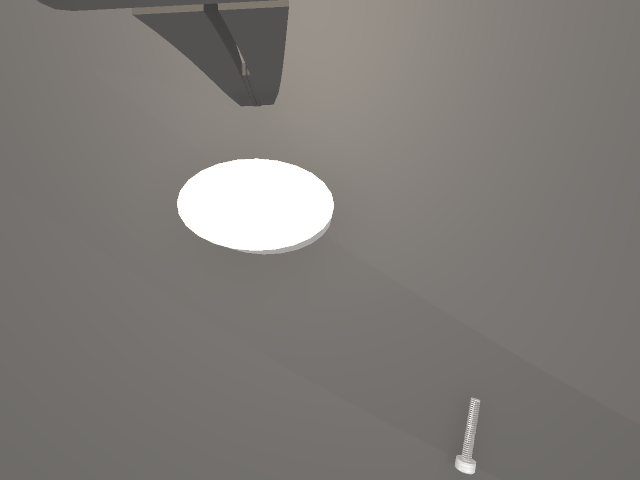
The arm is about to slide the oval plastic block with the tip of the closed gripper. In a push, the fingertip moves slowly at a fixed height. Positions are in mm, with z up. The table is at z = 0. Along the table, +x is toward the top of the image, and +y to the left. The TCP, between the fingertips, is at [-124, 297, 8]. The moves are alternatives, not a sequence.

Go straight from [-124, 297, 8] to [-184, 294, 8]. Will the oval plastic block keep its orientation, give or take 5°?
Yes

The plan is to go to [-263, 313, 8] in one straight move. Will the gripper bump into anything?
Yes

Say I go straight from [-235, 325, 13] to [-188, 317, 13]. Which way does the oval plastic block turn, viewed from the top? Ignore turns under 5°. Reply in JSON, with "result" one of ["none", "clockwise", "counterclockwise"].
{"result": "clockwise"}

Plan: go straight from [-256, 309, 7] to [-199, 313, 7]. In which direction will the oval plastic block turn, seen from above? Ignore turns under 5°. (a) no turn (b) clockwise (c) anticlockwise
b

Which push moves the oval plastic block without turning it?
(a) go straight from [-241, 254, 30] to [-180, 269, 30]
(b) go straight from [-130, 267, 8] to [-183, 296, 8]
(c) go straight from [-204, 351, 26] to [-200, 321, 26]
(c)
